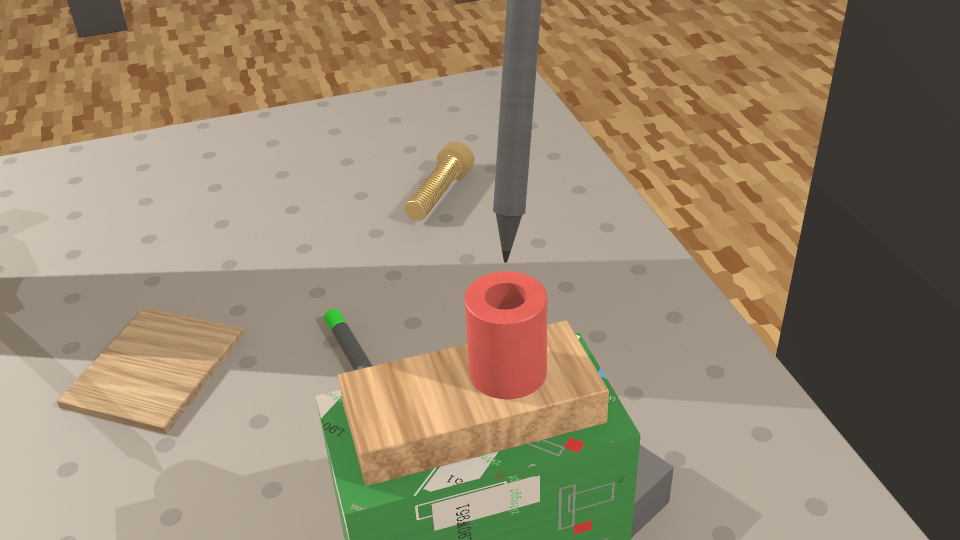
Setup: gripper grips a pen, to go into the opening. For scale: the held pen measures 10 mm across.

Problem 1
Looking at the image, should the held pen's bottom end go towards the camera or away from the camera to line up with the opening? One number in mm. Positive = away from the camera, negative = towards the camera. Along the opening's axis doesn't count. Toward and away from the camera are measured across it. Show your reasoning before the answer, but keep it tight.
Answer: Lower end at (505, 262), opening at (505, 296)
Gap along the axis ≈ 12.4 mm
Pushed straight in, it lands at (506, 292)
Its miss has a component of 3.1 px away from the camera
Scale that way ≈ 1.99 px/mm
Offset = 3.1 / 1.99 = 1.6 mm
Answer: -1.6
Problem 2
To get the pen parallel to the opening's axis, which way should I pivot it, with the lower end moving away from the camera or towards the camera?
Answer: away
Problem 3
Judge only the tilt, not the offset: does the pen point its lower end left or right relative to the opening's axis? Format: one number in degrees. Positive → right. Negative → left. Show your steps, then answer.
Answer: Lower end at (505, 262)
50 mm back along its center line: (517, 101)
If it were straight, that would be at (501, 120)
The difference has a component of 16.6 px right
At about 3.48 px/mm, that's 16.6 / 3.48 = 4.8 mm
Its upper end leans asin(4.8 / 50) = 6° that way, so its lower end points left
Answer: -6
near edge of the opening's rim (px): (506, 309)
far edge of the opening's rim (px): (505, 282)
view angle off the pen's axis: 72 deg
